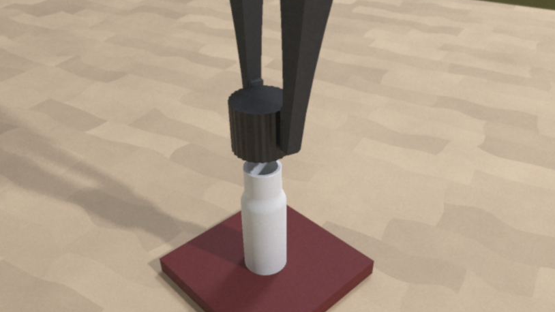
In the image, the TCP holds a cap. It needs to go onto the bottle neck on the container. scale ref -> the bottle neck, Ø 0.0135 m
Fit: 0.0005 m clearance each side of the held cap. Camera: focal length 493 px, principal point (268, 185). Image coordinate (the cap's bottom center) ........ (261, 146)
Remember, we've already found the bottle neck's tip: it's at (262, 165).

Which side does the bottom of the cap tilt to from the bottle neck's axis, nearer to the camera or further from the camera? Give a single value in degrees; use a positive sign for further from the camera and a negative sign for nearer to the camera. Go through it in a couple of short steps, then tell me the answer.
Bottom at (261, 146)
10 mm back along its center line: (260, 120)
If it were straight, that would be at (260, 120)
The difference has a component of 0.0 px further from the camera
At about 1.53 px/mm, that's 0.0 / 1.53 = 0.0 mm
Its rear end leans asin(0.0 / 10) = 0° that way
=> 0

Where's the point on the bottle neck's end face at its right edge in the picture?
(281, 165)

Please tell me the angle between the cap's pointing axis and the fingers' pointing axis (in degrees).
1°

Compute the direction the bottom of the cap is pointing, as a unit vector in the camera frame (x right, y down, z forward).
[0.02, 0.80, 0.60]

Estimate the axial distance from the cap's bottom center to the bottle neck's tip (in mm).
8.2 mm

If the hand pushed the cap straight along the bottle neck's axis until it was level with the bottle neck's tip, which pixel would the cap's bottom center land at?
(262, 166)
